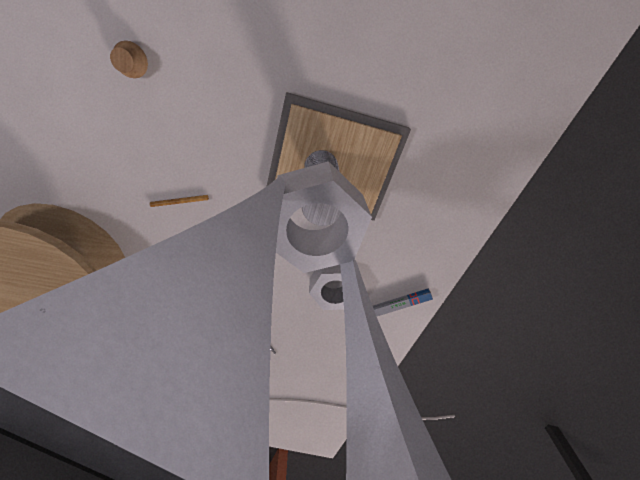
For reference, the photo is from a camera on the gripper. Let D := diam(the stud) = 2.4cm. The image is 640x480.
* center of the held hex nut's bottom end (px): (314, 206)
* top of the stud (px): (323, 207)
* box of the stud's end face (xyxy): [302, 187, 344, 225]
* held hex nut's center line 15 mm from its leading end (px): (316, 224)
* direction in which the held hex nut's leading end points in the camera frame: [-0.05, -0.54, 0.84]
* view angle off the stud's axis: 25°
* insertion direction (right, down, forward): [0.00, -0.49, 0.87]
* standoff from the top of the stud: 20.3 mm
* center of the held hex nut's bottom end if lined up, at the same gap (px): (324, 225)
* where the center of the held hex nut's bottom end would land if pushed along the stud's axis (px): (314, 190)
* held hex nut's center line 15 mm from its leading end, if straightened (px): (314, 222)
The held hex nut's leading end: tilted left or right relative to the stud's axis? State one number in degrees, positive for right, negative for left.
-3
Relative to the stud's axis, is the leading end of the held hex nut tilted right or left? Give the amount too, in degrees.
left, 3°
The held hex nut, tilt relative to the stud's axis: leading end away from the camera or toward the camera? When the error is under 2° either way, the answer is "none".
toward
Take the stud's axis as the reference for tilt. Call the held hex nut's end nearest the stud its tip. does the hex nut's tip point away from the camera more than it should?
no
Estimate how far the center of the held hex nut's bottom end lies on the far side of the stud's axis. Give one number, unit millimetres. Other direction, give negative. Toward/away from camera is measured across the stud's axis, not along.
-9.6
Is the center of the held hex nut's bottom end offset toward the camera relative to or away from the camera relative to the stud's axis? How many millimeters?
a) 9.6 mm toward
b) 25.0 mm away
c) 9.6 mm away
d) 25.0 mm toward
a
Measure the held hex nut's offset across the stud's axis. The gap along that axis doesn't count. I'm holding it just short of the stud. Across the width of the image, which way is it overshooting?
To the left.
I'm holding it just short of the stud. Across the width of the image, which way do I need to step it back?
To the right.
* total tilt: 5°
